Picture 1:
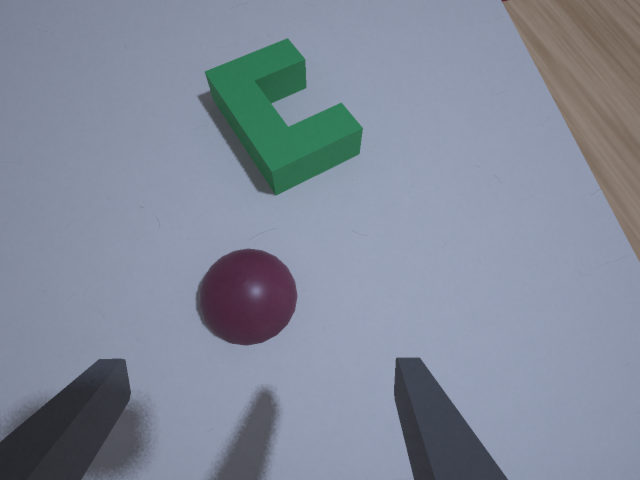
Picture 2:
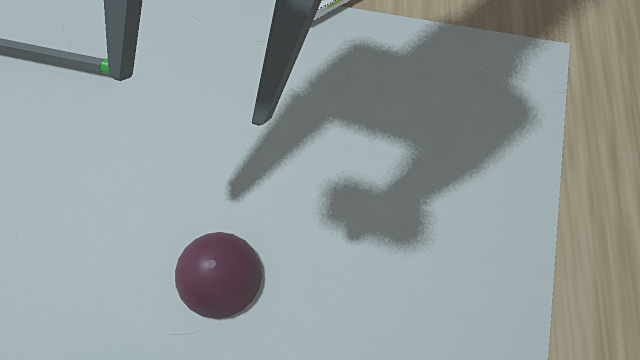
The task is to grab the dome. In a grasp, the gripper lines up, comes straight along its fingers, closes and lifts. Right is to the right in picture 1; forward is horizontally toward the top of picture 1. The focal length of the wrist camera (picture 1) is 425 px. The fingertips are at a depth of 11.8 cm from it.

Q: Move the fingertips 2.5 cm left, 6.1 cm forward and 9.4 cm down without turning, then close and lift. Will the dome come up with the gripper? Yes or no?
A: Yes

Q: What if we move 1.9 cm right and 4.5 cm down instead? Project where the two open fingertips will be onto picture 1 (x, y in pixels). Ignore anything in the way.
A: (229, 396) and (427, 395)

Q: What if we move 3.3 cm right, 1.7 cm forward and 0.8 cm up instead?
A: (246, 306) and (511, 305)

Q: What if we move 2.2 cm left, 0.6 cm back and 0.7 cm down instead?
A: (56, 400) and (315, 399)

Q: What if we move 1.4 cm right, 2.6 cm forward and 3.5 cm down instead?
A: (215, 319) and (410, 318)

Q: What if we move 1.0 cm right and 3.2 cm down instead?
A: (194, 391) and (409, 390)

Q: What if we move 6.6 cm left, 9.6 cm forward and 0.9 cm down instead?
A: (20, 130) and (206, 129)
